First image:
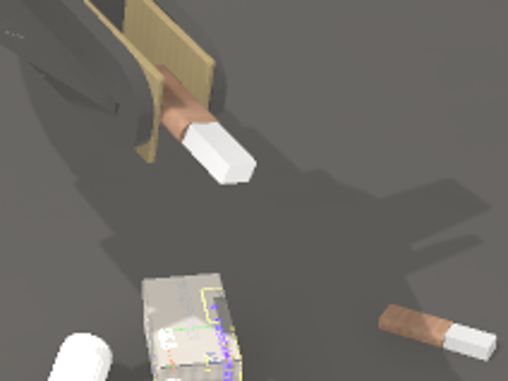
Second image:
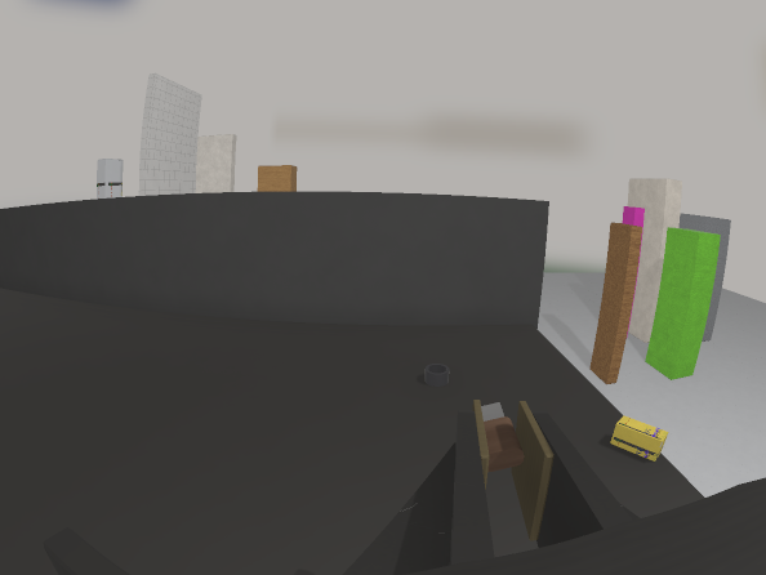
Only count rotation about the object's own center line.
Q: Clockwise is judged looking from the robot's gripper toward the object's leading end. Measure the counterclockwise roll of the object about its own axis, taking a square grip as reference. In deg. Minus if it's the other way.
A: 16
